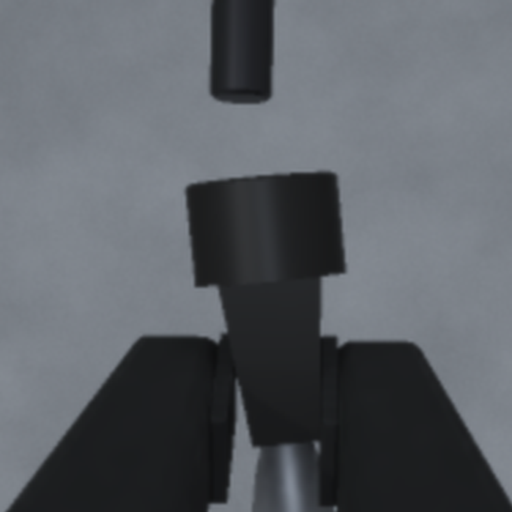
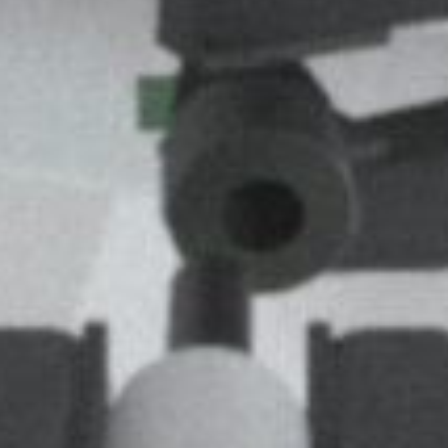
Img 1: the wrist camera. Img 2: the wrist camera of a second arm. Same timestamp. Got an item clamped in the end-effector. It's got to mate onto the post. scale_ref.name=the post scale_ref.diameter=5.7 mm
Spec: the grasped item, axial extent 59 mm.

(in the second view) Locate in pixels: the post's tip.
[211, 288]

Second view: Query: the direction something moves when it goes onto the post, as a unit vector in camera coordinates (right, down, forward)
[0.00, 0.48, -0.88]

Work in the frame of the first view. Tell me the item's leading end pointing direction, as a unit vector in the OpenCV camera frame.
[-0.09, -0.99, -0.12]

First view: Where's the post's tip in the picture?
[240, 99]

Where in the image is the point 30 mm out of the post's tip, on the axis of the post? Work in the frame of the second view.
[216, 133]

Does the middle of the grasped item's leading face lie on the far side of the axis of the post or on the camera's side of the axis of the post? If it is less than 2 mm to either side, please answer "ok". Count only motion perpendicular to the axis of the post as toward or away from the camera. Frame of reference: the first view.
camera's side

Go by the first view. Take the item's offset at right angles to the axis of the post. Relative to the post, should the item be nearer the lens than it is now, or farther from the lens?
Farther

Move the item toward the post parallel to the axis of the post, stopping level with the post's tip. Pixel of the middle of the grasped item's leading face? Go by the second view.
[263, 260]

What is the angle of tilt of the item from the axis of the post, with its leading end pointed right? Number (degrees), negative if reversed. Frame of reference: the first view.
-7

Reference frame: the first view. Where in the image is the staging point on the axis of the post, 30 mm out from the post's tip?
[233, 430]

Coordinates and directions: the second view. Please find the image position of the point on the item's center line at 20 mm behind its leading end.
[238, 90]

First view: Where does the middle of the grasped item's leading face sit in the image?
[261, 179]

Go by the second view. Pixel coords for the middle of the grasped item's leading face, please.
[262, 216]

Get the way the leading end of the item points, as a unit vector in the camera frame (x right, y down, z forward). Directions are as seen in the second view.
[0.09, 0.57, -0.81]

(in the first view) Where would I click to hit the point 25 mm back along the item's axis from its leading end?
[288, 458]

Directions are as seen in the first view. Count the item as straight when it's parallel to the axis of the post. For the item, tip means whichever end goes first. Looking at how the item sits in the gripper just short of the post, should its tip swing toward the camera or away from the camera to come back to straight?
Its tip should swing 5° away from the camera.

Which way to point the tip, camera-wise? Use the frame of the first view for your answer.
Away from the camera.

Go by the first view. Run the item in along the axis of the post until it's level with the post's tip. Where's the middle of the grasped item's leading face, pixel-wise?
[263, 92]
